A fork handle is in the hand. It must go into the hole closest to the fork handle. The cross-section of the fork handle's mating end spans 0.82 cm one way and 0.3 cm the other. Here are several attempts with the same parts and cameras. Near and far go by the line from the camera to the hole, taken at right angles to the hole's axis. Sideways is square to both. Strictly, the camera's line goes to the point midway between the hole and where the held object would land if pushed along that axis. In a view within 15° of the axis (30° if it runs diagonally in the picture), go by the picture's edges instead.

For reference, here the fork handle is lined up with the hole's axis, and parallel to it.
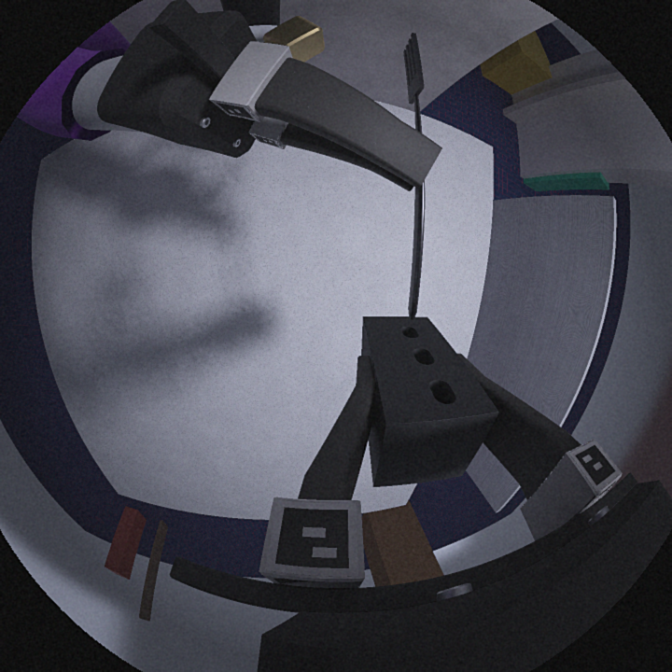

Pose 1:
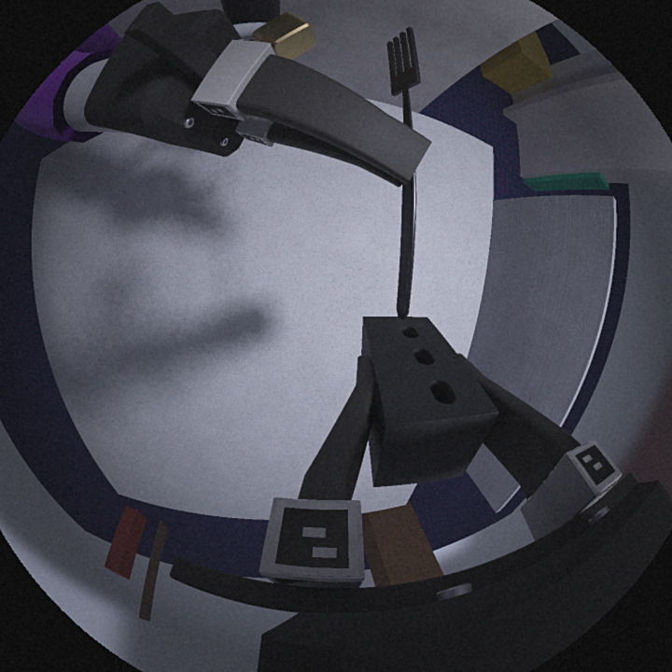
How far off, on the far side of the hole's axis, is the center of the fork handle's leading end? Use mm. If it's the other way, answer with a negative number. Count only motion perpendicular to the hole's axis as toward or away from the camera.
-4
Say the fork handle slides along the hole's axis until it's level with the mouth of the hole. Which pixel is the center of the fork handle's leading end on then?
(399, 334)

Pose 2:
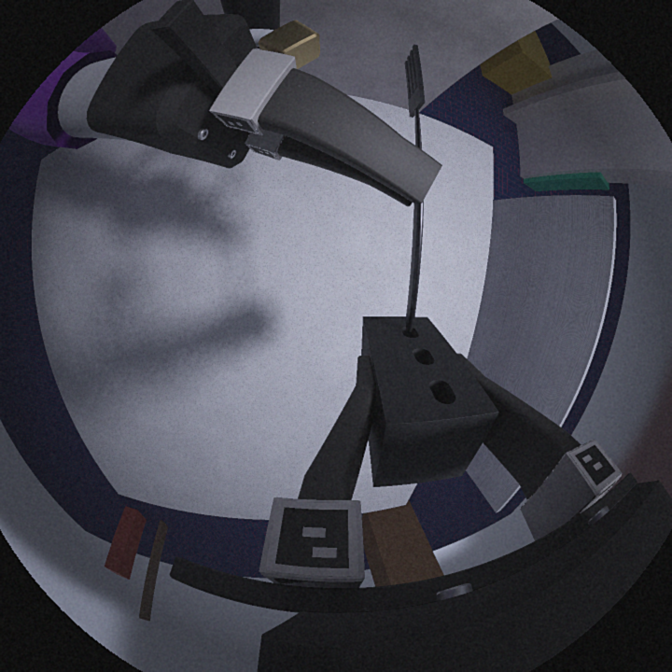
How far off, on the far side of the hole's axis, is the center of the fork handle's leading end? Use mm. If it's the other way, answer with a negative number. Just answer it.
2
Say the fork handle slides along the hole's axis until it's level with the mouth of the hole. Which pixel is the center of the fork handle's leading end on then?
(408, 330)

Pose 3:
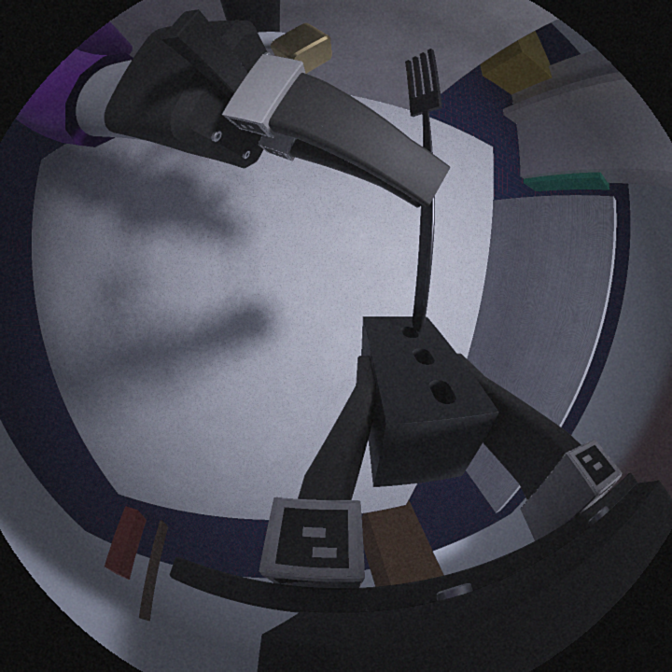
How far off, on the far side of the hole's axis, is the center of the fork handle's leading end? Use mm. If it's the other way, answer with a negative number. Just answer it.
3
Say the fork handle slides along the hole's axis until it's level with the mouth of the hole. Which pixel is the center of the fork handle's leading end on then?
(417, 330)

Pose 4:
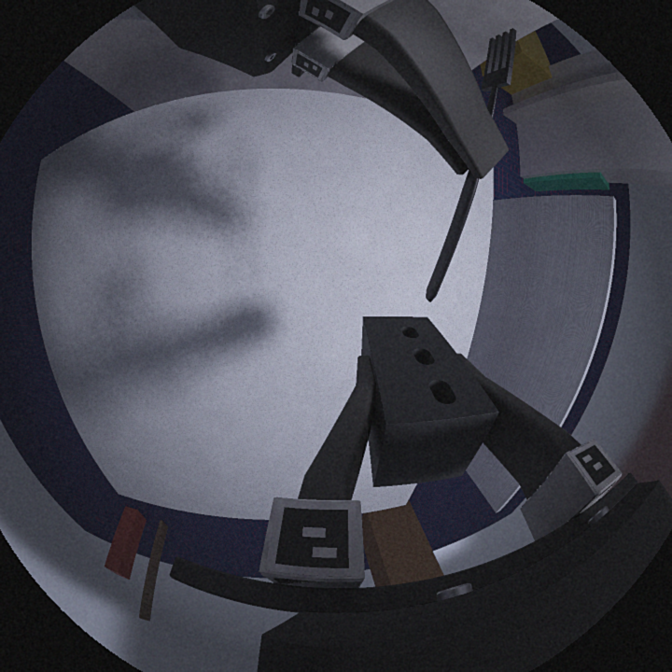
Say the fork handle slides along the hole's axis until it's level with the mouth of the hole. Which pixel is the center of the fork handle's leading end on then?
(423, 332)
